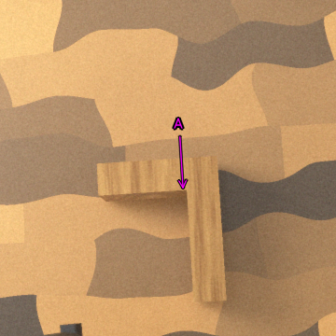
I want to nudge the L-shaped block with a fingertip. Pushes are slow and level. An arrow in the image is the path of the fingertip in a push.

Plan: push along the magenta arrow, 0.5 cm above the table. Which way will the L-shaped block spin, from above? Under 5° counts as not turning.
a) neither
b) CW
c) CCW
a
